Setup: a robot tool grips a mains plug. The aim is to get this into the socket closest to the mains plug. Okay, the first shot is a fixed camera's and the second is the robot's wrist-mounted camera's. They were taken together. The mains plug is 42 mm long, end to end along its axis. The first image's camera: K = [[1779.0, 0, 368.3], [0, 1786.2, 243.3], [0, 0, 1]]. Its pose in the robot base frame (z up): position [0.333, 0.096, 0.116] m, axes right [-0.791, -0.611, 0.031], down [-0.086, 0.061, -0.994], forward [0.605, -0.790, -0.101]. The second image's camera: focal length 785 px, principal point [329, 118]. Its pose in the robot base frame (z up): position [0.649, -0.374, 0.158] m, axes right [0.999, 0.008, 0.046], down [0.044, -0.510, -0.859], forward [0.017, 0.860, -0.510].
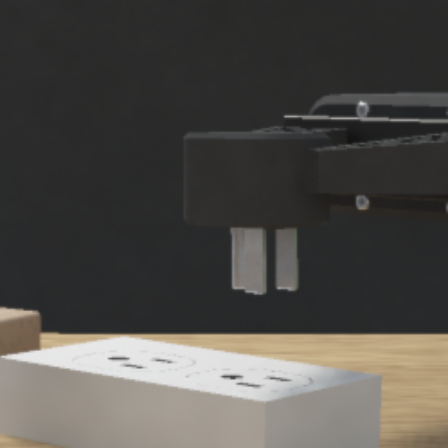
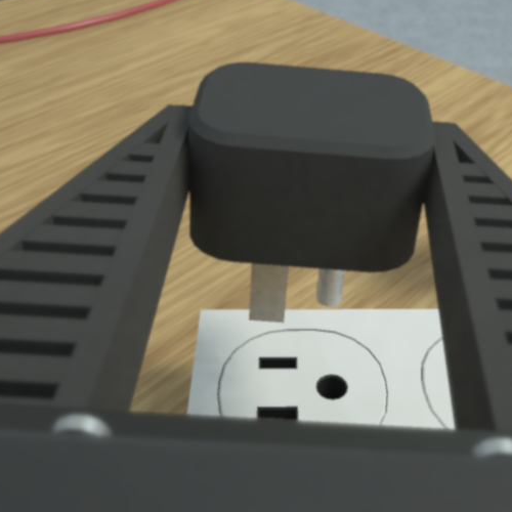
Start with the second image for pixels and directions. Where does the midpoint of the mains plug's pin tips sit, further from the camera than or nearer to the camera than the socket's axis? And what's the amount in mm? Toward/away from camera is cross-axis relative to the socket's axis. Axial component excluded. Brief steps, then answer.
The second image: lower end at [296, 297], socket at [303, 387]
The first image: lower end at [257, 289], socket at [249, 379]
Let g be the gap along the axis, d the offset away from the second image's camera, and s the offset to the right in the second image
s ≈ -1.9 mm
In the second image it looks 15.8 mm out along the axis: 0.65 g + 0.76 d + 0.01 s = 15.8
In the first image it looks 24.1 mm out along the axis: 0.98 g - 0.13 d + 0.12 s = 24.1
Solving: g = 24.8 mm, d = -0.4 mm
Answer: Nearer, 0.4 mm
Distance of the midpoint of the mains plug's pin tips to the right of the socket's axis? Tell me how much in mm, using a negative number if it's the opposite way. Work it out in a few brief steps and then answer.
Lower end at [296, 297], socket at [303, 387]
Gap along the axis ≈ 24.6 mm
Pushed straight in, it lands at [293, 387]
Its miss has a component of 9.3 px to the left
Scale that way ≈ 4.93 px/mm
Offset = 9.3 / 4.93 = 1.9 mm
Answer: -1.9
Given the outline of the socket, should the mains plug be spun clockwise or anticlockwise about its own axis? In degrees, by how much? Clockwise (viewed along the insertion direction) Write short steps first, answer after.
Across its lower end, its midline runs from [252, 294] to [340, 300]
Matched to the socket, that would run from [252, 295] to [340, 298]
So it's rolled about 4° clockwise
Answer: Anticlockwise, 4°
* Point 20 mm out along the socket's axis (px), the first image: [250, 306]
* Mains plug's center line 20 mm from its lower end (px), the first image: [256, 215]
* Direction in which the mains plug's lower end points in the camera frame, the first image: [0.00, 1.00, 0.08]
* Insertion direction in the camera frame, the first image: [-0.03, 0.99, 0.10]
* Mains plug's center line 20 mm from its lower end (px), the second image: [304, 211]
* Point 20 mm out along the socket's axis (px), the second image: [306, 314]
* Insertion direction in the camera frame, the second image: [-0.05, 0.86, 0.51]
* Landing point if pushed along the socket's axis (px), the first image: [254, 380]
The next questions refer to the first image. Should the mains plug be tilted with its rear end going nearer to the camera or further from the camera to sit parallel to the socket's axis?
Nearer
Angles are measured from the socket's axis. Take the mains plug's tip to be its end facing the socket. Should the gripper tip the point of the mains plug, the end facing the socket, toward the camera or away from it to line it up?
Away from it
